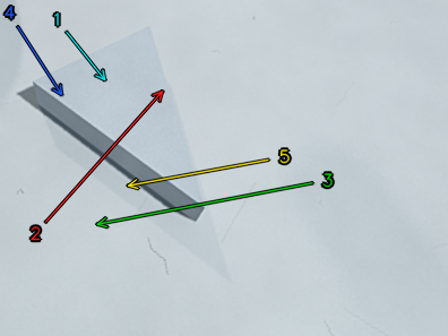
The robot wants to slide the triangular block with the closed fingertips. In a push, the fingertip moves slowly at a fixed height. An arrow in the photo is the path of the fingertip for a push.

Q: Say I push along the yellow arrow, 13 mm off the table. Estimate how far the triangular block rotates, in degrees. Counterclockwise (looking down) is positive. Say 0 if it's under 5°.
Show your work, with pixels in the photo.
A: The push goes from (268, 159) to (128, 185).
In the photo, it goes mostly left.
The center of mass is at (125, 109). Projected to the push's height, it's at (125, 104).
The push's line passes below the center of mass.
Pushing left, below the center of mass, turns it clockwise.
Answer: -39
